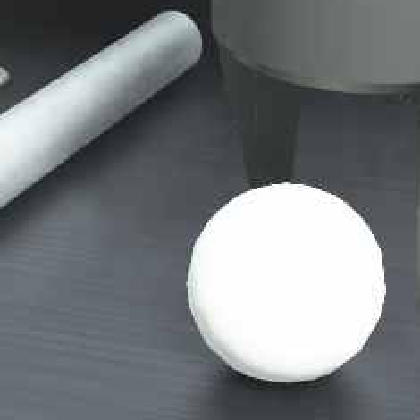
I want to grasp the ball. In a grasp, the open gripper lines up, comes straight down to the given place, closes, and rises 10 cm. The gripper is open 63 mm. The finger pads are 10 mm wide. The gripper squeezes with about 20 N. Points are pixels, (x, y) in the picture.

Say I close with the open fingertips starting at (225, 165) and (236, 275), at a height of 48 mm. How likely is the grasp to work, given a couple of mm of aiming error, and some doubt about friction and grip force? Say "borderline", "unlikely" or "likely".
unlikely
